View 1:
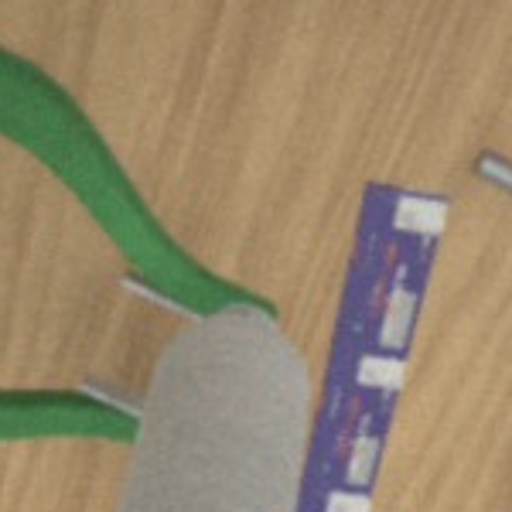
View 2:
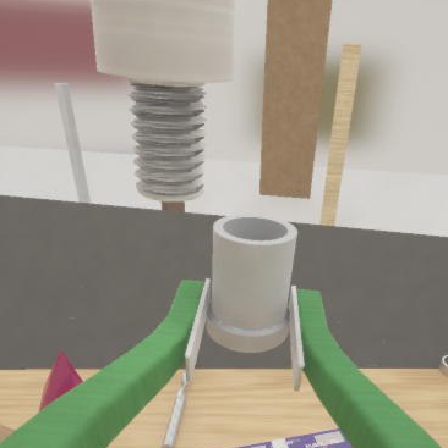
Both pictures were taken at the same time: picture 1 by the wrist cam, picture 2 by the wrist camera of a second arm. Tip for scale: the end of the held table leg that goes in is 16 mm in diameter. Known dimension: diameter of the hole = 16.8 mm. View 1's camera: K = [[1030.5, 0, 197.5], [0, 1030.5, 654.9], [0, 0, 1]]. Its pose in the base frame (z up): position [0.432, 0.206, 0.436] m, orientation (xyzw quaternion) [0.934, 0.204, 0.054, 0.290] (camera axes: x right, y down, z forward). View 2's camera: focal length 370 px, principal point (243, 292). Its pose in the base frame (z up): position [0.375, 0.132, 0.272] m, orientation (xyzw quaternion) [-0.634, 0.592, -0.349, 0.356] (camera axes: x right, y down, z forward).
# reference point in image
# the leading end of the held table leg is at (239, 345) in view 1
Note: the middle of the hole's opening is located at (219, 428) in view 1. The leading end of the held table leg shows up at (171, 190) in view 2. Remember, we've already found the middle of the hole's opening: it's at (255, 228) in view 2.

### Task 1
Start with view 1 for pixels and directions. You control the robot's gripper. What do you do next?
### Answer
Swing the held table leg's rear end 4° right, pivoting on its tip. Move the held table leg 3 mm left and 20 mm away from the camera. Then push it straight in.
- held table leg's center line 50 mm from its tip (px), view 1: (216, 463)
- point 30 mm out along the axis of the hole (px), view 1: (215, 498)
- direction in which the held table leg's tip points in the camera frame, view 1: [0.10, -0.58, 0.81]
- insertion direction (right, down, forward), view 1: [0.04, -0.59, 0.80]
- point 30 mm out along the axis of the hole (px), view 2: (266, 95)
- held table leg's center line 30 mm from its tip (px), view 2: (166, 33)
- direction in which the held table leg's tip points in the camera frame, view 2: [-0.08, 0.83, 0.56]
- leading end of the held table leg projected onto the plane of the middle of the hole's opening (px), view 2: (172, 228)
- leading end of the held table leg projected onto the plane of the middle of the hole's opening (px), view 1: (240, 327)
